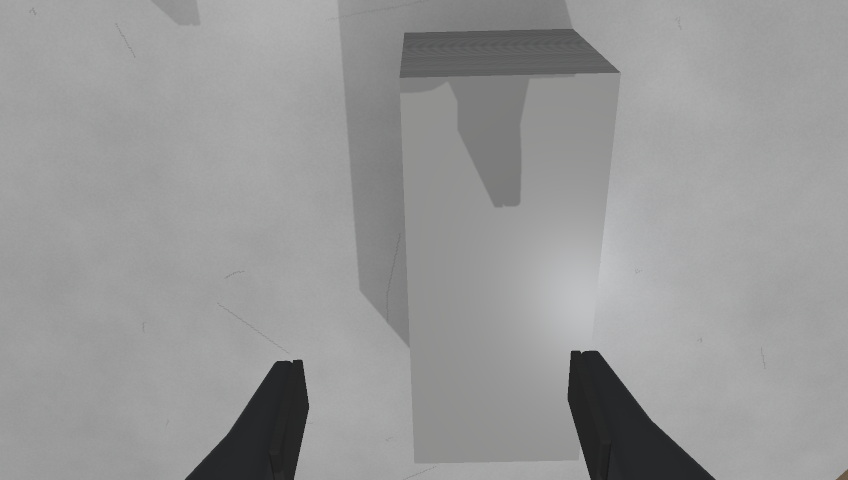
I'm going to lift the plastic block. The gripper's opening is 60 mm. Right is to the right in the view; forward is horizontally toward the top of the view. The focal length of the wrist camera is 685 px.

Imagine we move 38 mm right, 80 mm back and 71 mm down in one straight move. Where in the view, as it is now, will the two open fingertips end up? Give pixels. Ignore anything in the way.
(451, 430) and (611, 425)

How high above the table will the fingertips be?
31 mm

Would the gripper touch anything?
Yes
